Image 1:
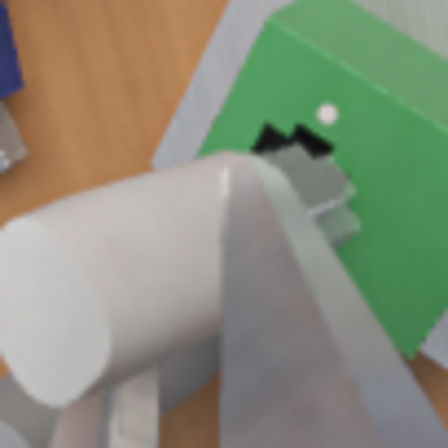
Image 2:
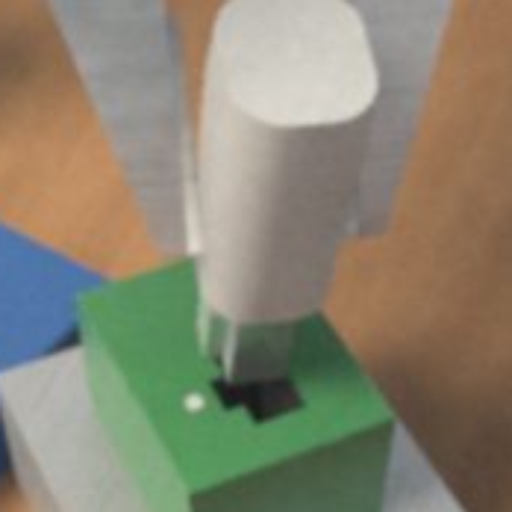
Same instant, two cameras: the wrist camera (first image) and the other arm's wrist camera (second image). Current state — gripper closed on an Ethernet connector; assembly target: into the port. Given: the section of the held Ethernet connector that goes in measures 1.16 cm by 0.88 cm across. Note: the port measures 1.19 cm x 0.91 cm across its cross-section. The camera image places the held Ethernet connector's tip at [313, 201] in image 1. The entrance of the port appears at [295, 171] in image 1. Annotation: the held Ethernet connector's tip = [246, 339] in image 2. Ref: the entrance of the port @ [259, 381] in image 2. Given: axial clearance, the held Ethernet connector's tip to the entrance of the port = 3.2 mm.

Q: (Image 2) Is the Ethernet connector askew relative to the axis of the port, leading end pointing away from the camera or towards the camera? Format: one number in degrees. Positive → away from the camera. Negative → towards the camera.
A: 12
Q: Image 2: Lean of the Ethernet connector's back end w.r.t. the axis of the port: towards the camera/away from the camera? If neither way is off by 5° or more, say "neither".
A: towards
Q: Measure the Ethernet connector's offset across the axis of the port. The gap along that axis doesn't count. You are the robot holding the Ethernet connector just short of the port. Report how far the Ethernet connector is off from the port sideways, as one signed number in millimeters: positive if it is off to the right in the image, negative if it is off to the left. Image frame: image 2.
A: -1.6 mm
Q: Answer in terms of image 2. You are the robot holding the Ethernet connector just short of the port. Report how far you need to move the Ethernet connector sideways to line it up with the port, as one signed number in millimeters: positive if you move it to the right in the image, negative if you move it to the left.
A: +1.6 mm
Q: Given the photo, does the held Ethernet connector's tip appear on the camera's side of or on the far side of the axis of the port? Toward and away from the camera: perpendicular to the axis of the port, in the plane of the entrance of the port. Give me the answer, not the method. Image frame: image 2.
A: far side
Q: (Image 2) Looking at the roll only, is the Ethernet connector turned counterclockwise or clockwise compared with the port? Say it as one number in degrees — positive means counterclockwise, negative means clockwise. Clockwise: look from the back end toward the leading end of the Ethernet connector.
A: -14
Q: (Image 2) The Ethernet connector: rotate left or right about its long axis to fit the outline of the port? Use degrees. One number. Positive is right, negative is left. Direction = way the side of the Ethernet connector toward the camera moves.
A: 14
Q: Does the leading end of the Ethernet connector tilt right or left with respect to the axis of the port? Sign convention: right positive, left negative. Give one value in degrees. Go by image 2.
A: -5
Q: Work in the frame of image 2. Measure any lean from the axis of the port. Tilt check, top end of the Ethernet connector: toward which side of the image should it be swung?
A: Left
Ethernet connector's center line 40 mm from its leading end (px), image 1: [73, 298]
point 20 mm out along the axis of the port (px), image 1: [226, 236]
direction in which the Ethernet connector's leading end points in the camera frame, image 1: [0.60, -0.15, 0.79]
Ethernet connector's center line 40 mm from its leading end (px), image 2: [289, 91]
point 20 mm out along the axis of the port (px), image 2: [262, 249]
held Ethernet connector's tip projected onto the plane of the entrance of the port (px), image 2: [246, 358]
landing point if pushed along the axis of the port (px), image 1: [322, 191]
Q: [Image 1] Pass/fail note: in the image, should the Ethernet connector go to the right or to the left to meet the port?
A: To the left
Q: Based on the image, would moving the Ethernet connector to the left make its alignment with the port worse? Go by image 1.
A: No
